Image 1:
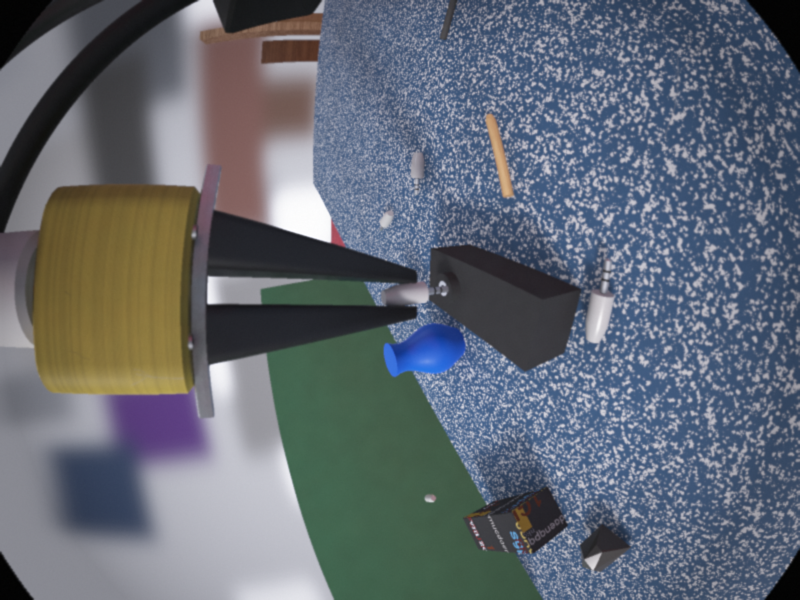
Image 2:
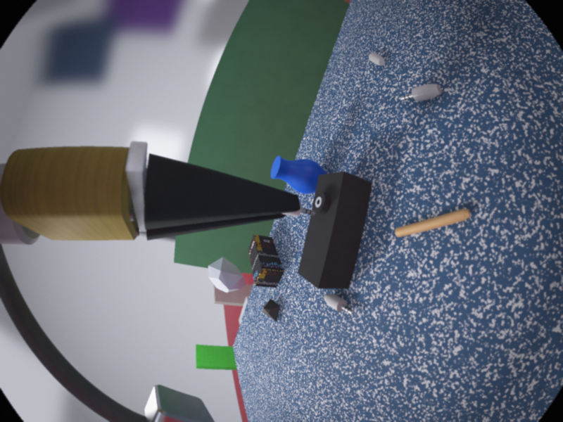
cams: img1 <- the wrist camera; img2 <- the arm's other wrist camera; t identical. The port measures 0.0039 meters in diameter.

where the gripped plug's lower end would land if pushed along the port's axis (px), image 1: (452, 288)
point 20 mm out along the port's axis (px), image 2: (294, 195)
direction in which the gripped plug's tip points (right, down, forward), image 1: [0.91, -0.15, 0.39]
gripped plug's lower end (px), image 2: (314, 213)
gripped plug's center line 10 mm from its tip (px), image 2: (303, 210)
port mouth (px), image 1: (442, 288)
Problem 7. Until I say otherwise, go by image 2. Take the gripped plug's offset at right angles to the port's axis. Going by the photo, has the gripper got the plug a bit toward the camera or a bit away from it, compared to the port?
A bit toward the camera, 4.0 mm.
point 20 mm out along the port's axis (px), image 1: (409, 294)
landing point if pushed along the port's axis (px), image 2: (318, 214)
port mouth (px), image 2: (318, 202)
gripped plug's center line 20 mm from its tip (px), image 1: (412, 293)
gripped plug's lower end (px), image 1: (447, 288)
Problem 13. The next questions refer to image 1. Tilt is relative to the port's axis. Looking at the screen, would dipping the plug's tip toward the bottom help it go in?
No
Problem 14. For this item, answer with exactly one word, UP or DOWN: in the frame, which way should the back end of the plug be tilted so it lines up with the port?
DOWN
